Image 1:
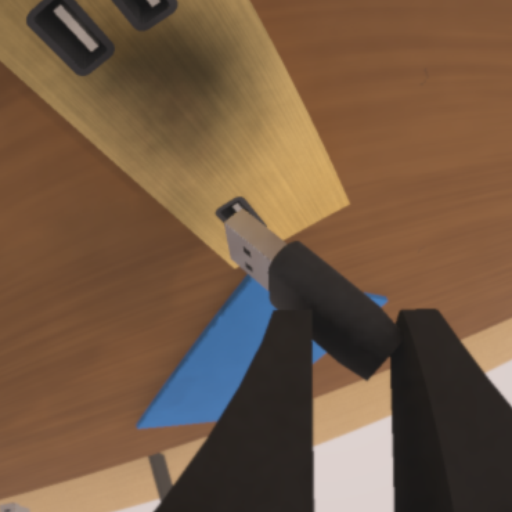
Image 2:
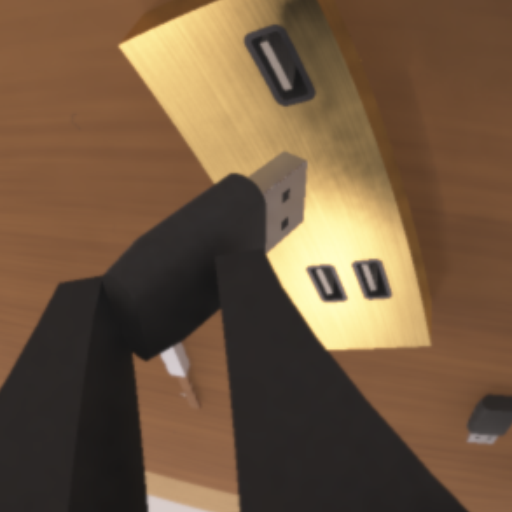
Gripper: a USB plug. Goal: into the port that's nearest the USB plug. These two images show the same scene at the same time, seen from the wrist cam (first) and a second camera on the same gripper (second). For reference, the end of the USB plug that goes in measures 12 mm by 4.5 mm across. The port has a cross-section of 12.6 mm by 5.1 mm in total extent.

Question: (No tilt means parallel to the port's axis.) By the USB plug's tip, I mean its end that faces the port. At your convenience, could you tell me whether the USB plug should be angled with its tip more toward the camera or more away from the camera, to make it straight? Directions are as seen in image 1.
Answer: Away
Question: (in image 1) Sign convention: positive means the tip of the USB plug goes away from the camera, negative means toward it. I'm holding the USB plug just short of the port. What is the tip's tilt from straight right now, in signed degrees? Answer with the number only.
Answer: -11
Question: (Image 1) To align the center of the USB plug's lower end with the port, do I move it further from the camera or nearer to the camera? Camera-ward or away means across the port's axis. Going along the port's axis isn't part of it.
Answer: further
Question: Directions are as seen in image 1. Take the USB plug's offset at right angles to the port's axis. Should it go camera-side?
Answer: No.
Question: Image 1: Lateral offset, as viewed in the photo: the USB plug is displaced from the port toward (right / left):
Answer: Left
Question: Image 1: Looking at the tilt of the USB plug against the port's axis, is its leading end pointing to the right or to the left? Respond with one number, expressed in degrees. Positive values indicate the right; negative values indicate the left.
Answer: -26
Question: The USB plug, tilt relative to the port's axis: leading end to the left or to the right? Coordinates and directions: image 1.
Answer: left
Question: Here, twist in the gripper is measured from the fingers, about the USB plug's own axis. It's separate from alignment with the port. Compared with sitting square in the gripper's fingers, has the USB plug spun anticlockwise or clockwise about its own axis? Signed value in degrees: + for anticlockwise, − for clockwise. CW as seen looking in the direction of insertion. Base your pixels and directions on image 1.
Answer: -7
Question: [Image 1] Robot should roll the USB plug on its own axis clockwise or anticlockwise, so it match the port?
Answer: anticlockwise
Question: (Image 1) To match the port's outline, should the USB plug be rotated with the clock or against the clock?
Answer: against
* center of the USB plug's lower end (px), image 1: [235, 234]
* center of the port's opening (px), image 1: [242, 220]
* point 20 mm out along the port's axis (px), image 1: [268, 287]
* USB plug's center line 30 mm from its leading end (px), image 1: [362, 340]
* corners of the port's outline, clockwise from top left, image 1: [219, 211], [238, 199], [263, 228], [245, 238]
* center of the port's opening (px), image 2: [280, 67]
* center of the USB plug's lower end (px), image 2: [294, 186]
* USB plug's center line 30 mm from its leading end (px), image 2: [156, 296]
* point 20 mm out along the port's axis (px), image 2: [262, 138]
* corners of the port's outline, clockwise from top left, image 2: [249, 39], [278, 30], [309, 94], [282, 101]
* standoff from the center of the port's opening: 15 mm
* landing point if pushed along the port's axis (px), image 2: [304, 130]
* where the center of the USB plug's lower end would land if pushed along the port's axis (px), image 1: [218, 184]
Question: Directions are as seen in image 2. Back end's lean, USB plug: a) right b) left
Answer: b
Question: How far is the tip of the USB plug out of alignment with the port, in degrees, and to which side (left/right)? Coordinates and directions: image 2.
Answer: 28 degrees, right
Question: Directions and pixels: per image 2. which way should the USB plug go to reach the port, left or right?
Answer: left
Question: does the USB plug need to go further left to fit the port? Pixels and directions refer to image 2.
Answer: yes
